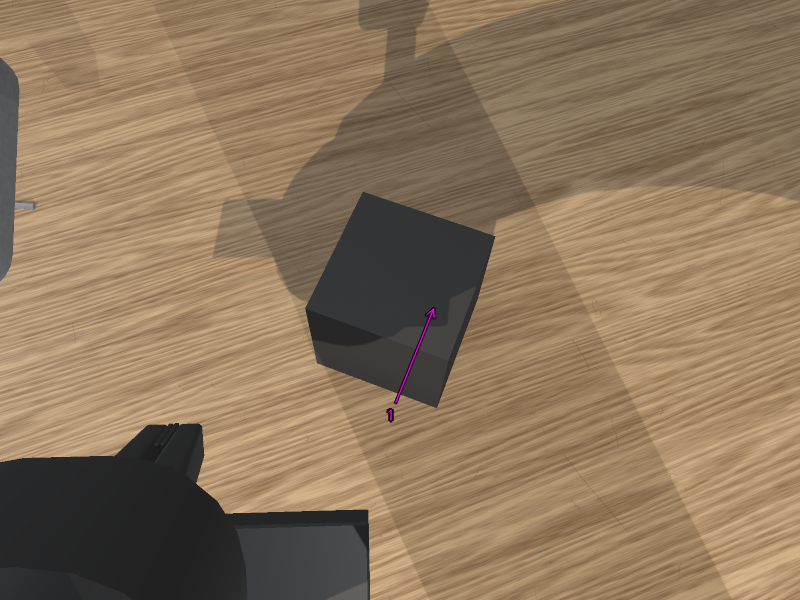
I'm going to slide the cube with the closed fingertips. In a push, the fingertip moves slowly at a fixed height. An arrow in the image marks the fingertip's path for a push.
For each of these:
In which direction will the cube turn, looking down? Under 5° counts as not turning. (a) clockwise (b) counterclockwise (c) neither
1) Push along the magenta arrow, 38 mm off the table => b
